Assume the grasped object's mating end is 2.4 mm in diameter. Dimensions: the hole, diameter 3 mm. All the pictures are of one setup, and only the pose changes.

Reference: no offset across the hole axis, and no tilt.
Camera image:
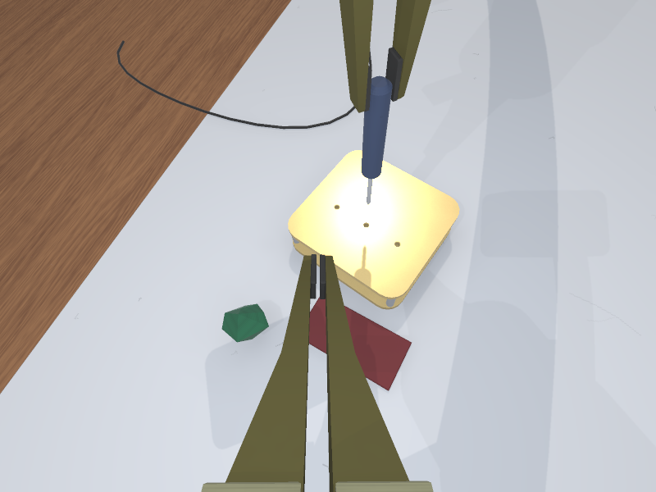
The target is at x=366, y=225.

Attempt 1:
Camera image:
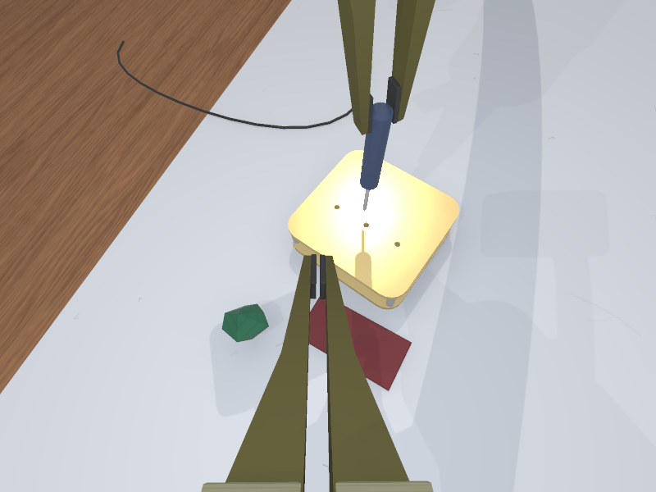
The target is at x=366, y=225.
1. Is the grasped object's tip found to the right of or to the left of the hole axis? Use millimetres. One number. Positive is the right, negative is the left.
-2.0
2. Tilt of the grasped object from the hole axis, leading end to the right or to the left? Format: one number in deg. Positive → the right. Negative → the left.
-3
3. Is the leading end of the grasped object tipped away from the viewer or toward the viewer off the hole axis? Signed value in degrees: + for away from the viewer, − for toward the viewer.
+2

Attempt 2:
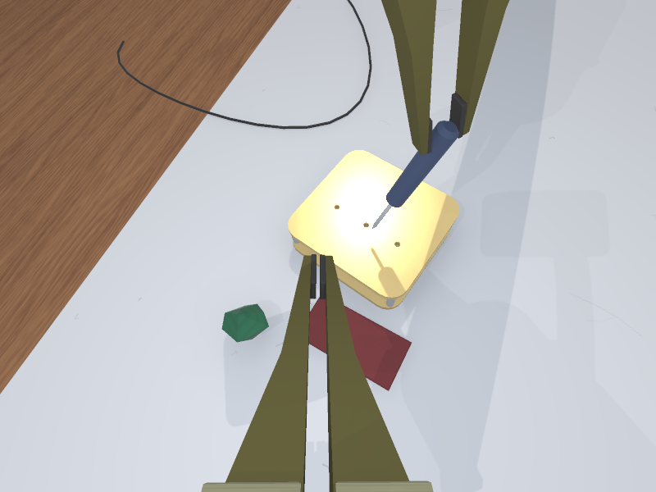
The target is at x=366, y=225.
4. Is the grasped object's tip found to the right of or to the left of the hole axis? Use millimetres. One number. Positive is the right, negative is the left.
+4.0
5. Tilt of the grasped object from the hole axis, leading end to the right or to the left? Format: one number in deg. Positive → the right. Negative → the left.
-18
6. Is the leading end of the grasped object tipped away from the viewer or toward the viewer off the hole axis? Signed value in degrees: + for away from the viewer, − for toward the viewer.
-4

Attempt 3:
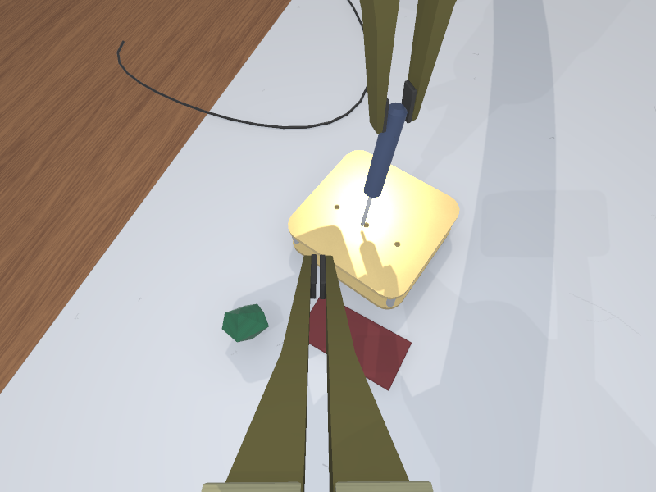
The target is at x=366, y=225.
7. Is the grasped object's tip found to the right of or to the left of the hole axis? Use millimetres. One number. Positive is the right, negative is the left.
-2.9
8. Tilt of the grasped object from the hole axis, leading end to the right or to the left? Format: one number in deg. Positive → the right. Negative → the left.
-8
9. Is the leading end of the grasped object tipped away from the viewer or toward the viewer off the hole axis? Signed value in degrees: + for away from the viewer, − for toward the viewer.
-12

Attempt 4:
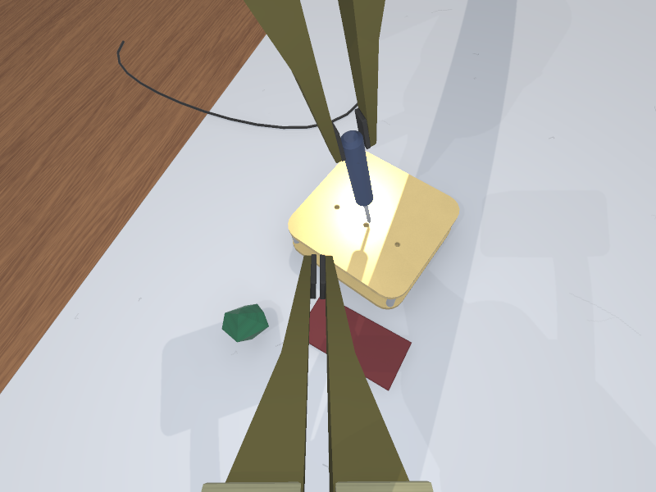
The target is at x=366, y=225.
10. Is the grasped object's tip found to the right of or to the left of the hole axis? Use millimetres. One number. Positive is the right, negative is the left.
+2.0
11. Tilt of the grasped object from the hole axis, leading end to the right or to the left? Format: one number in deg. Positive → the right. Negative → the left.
+8
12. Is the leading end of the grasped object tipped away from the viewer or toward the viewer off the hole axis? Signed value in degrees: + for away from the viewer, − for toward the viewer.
+5

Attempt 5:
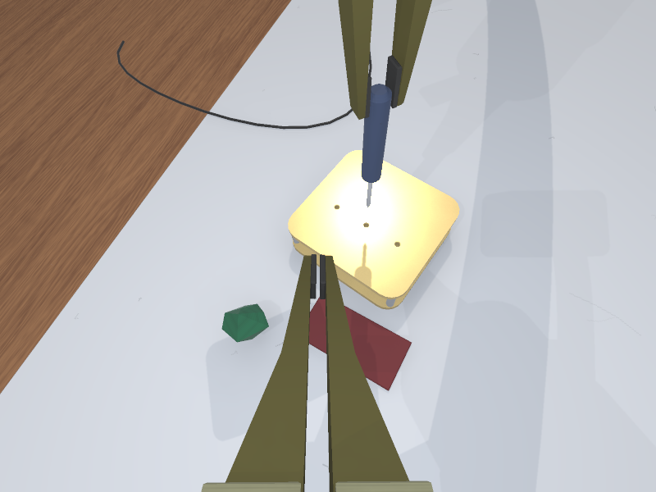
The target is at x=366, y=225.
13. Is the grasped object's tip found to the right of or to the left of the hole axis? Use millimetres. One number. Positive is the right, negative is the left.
+0.1
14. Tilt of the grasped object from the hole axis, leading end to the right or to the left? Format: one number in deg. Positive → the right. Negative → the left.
0
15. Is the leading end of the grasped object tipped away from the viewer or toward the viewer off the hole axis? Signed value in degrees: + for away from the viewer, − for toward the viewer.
+1

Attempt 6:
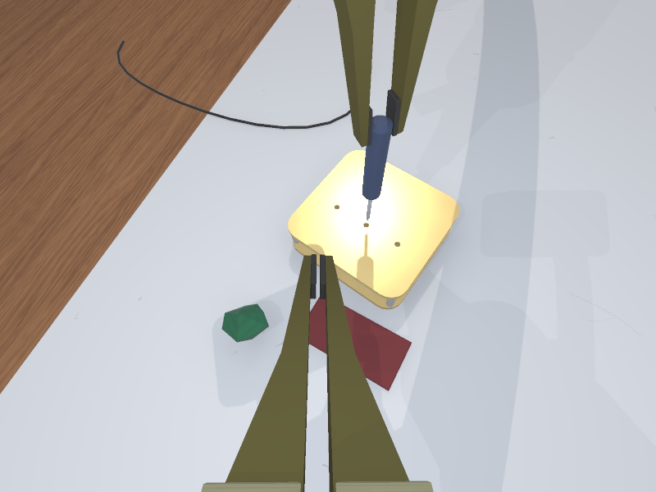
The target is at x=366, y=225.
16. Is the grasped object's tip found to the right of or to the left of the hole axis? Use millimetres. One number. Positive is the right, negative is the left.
+0.5
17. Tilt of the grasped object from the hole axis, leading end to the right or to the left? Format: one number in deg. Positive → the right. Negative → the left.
-1
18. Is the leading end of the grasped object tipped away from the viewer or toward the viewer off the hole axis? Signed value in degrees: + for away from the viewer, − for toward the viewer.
+2

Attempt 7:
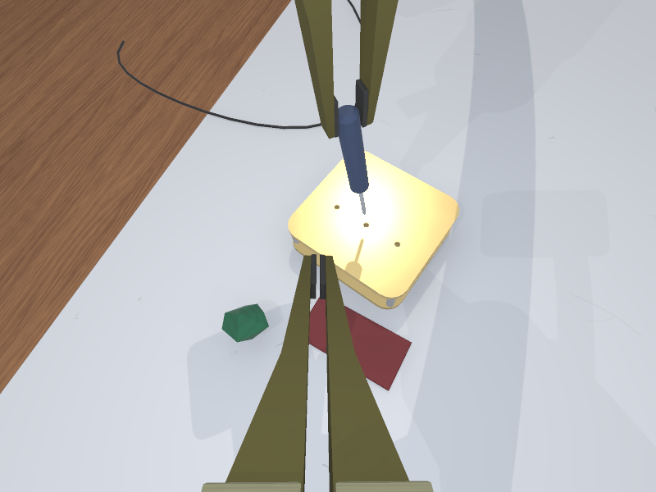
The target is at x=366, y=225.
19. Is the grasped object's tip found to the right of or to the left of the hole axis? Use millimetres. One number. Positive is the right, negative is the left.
-1.4
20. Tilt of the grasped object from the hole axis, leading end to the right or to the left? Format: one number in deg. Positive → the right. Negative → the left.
+7
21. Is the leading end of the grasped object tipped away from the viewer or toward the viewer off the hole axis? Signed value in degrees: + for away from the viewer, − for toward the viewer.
+2
